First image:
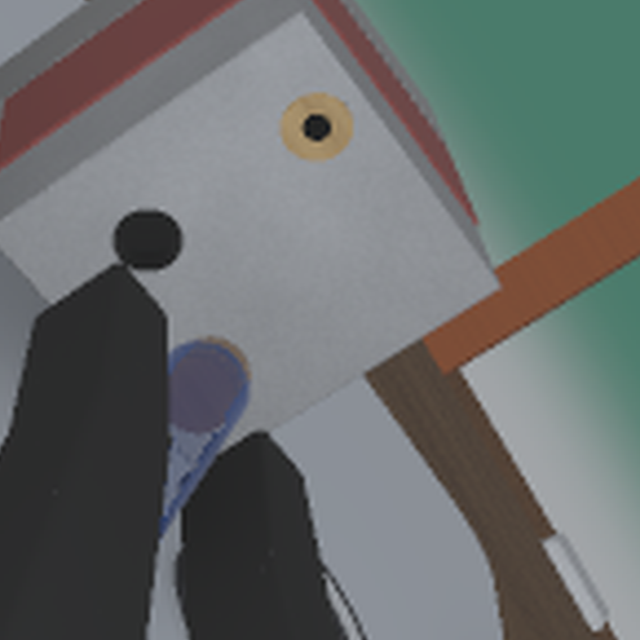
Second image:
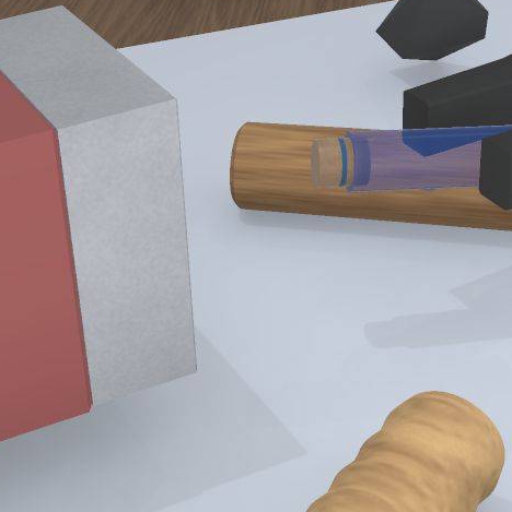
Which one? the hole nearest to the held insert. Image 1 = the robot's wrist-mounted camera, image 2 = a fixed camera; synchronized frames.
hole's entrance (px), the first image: [147, 240]
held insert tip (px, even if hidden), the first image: [213, 372]
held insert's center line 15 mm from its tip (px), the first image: [183, 411]
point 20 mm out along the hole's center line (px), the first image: [148, 311]
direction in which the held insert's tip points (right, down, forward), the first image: [0.25, -0.32, 0.91]
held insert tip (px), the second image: [315, 163]
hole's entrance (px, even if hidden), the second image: [157, 252]
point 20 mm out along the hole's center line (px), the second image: [258, 222]
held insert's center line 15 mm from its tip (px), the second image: [396, 159]
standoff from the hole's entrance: 34.5 mm
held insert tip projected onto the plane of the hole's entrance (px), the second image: [143, 212]
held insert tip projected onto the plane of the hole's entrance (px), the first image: [203, 242]
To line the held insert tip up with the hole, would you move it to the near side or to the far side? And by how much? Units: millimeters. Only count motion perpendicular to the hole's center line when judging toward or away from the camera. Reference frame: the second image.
0.9 mm to the near side
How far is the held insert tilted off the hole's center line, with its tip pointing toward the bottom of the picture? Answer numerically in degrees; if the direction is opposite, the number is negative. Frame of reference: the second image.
-14
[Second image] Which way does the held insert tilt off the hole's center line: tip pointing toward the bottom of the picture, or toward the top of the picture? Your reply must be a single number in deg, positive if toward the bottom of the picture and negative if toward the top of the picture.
-14
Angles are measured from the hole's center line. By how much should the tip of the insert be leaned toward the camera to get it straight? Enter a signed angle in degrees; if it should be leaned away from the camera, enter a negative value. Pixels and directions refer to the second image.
15°
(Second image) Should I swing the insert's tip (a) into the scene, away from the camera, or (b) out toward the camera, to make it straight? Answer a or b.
b
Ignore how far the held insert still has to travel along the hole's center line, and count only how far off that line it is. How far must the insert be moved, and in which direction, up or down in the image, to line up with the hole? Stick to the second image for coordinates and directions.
7.5 mm down
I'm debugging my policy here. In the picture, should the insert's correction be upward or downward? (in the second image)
Downward
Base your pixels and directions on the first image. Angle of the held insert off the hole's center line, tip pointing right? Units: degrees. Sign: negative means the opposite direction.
14
